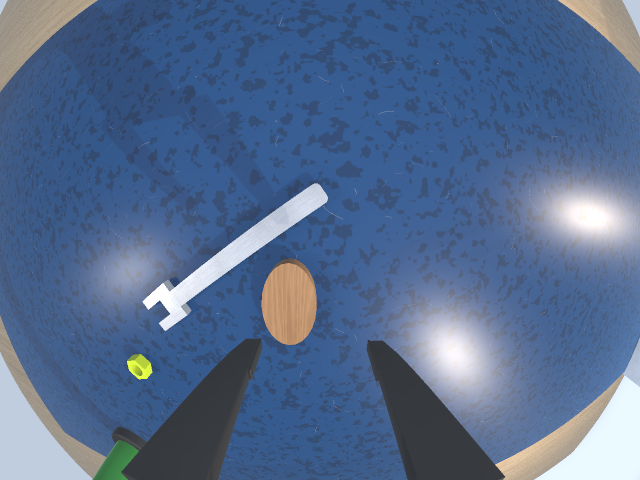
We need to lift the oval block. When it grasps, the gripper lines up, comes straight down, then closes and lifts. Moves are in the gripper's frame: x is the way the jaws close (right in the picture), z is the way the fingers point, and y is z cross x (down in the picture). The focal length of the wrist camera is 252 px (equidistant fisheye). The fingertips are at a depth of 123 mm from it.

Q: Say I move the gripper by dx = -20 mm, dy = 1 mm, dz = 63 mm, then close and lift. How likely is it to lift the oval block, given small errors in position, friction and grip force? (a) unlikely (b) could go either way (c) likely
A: b
